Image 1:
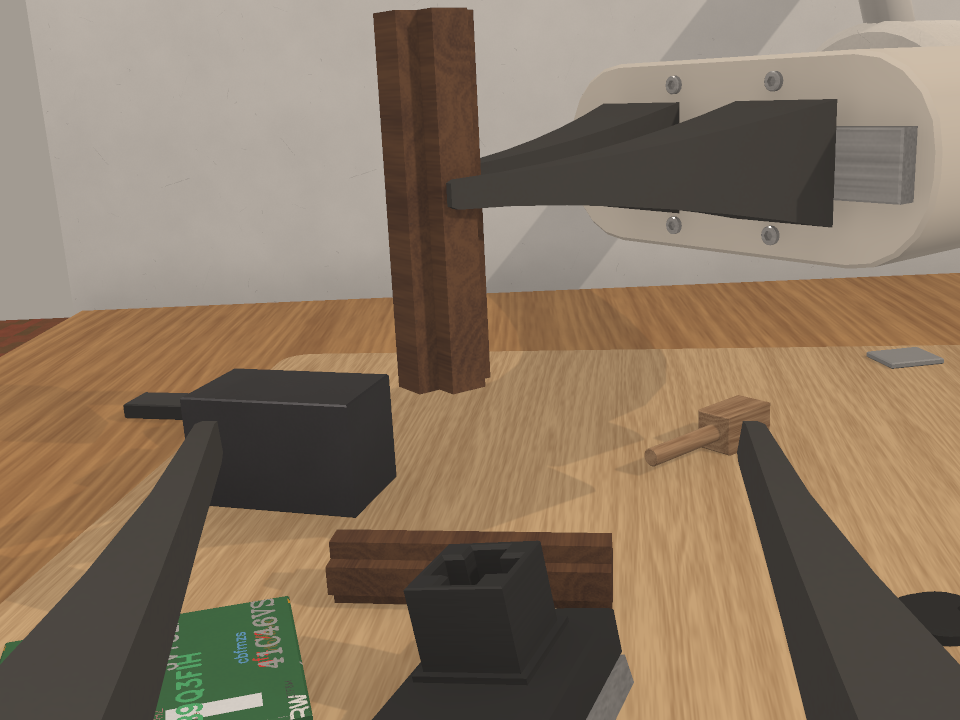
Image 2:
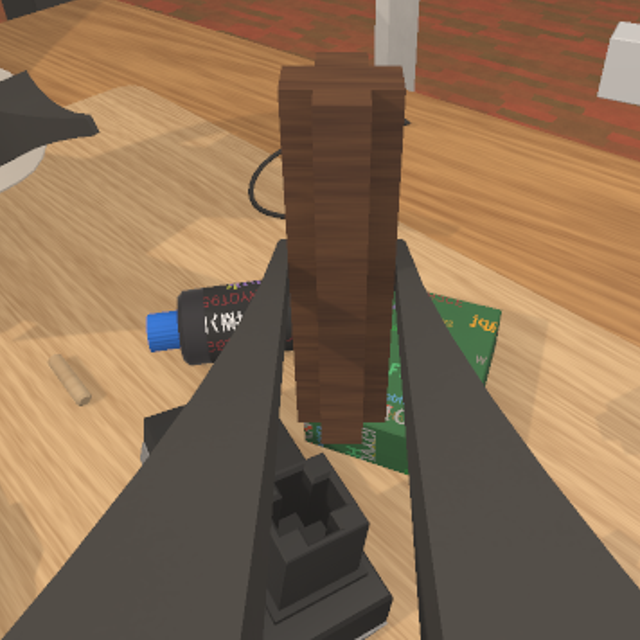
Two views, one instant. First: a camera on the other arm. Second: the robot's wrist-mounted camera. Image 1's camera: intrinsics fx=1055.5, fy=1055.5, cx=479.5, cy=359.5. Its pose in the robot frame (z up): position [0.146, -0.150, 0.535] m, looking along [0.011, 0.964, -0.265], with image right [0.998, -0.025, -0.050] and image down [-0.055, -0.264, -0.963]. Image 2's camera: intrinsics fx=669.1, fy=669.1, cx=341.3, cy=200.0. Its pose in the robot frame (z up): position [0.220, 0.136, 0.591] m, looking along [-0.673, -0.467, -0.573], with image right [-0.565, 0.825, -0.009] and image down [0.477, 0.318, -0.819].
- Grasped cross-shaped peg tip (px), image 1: x=445, y=382
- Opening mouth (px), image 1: x=473, y=563
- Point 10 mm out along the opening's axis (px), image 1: x=463, y=523
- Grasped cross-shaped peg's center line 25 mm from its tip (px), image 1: x=438, y=273
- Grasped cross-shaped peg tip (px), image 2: x=341, y=406
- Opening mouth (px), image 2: x=306, y=502
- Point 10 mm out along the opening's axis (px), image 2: x=310, y=477
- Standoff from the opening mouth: 4.20 cm
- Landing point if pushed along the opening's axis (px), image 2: x=318, y=522
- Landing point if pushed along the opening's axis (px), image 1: x=483, y=552

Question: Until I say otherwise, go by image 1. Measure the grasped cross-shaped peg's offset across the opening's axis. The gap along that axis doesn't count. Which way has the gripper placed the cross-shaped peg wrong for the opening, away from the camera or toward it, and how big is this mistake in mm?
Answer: Away from the camera, 5.7 mm.

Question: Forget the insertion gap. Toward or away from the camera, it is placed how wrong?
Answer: Too far away from the camera

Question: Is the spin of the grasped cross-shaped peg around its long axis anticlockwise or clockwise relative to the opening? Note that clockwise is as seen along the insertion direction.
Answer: Clockwise

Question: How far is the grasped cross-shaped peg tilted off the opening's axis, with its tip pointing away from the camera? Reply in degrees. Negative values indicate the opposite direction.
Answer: 4

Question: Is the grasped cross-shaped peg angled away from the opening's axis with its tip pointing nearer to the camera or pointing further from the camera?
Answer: Further

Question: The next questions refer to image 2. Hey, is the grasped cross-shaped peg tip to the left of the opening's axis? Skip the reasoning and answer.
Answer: No

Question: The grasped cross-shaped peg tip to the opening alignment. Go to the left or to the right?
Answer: Left
